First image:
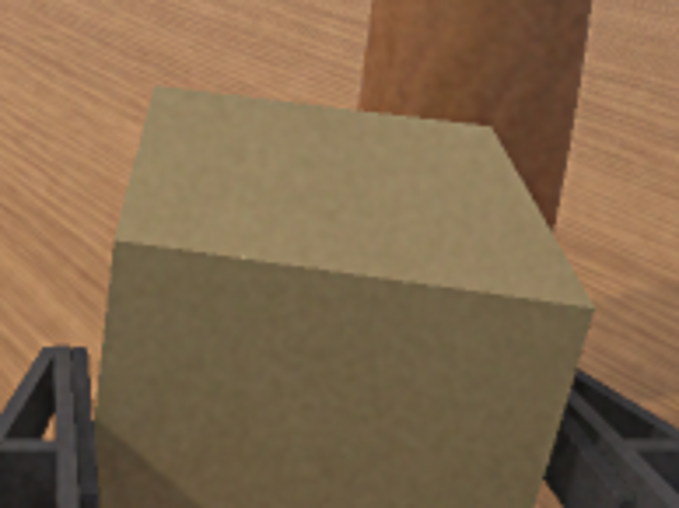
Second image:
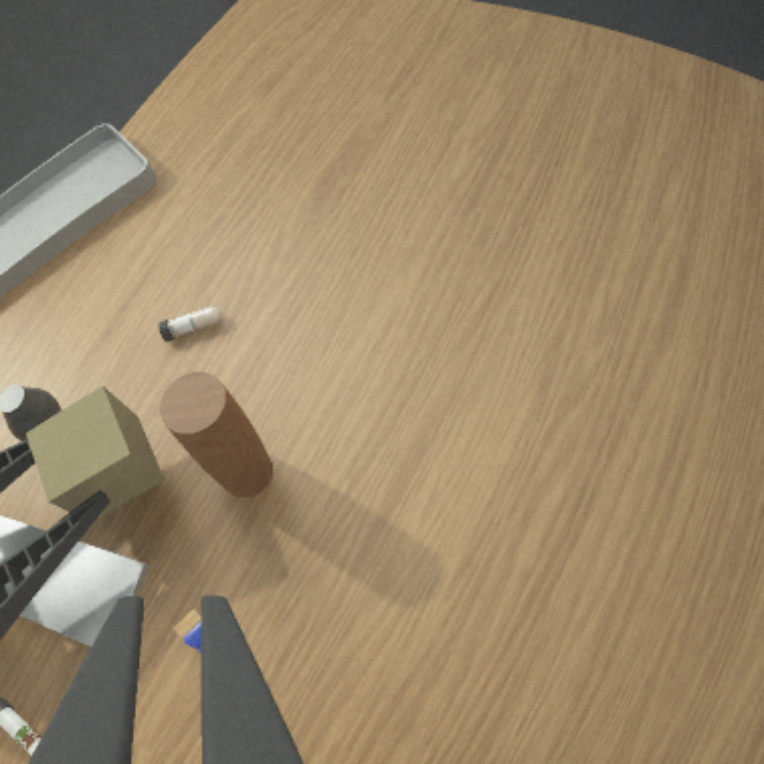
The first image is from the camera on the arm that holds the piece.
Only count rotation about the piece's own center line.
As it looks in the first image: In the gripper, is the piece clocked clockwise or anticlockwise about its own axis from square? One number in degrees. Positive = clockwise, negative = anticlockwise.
4

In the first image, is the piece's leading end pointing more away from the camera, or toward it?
Away

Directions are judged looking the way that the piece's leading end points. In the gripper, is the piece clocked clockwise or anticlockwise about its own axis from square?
Clockwise

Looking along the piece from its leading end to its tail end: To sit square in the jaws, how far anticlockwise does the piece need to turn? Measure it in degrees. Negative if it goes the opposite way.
-4

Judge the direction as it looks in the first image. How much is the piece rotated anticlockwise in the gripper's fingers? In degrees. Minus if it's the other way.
-4
